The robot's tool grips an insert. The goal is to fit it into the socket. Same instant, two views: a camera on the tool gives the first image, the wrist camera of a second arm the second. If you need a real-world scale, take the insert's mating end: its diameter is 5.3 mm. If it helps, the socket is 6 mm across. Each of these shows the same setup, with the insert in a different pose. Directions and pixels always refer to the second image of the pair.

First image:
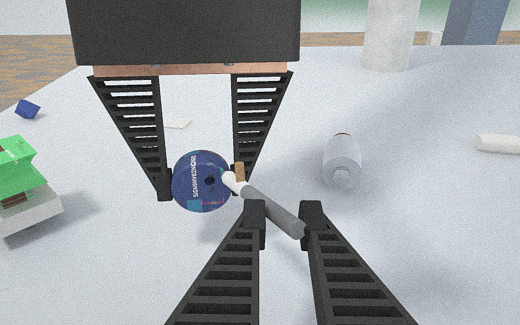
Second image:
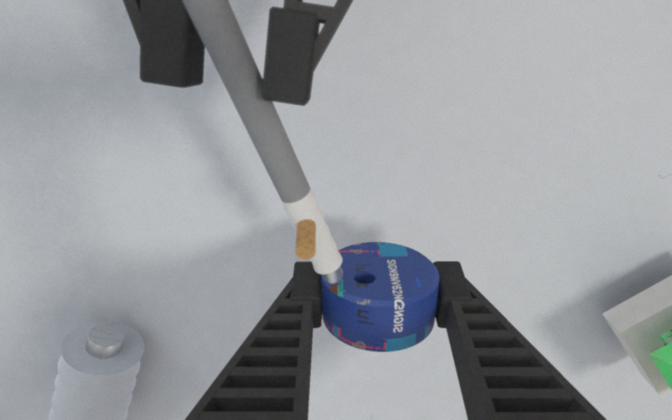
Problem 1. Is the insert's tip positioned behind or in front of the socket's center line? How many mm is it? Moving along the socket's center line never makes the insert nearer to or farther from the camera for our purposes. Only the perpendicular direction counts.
6 mm in front

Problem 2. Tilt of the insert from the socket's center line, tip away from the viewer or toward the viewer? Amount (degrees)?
13° away
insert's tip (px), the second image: (334, 276)
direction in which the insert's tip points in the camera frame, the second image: [0.31, 0.76, 0.57]

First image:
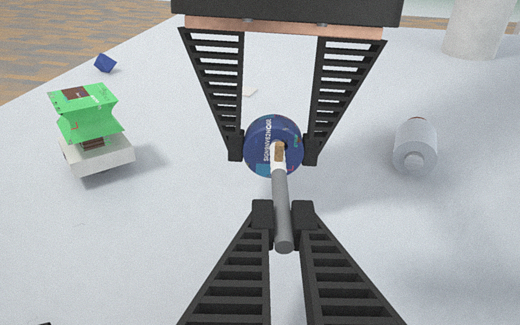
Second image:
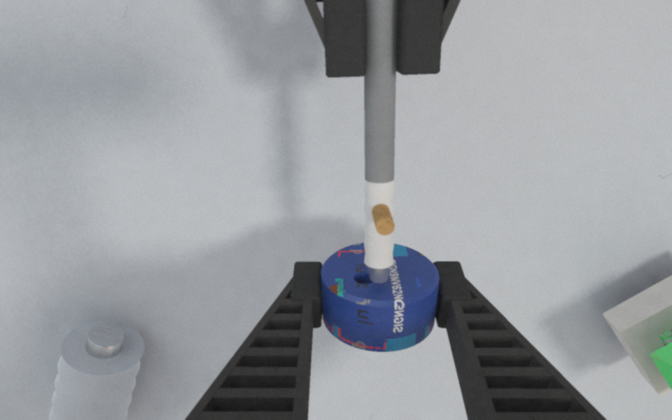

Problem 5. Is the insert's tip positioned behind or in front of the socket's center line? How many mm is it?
3 mm in front

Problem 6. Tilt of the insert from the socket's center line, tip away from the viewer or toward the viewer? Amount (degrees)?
2° toward
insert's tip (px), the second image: (378, 278)
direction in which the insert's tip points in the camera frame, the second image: [0.03, 0.93, 0.38]

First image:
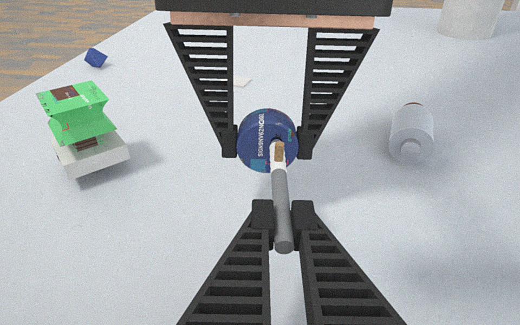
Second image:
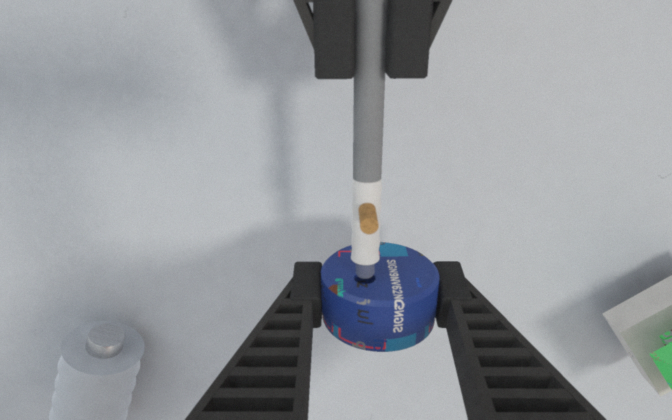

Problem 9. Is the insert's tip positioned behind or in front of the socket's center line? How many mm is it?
0 mm

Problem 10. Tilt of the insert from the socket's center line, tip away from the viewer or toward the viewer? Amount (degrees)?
0°
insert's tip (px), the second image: (364, 274)
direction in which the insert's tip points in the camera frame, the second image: [0.01, 0.91, 0.41]
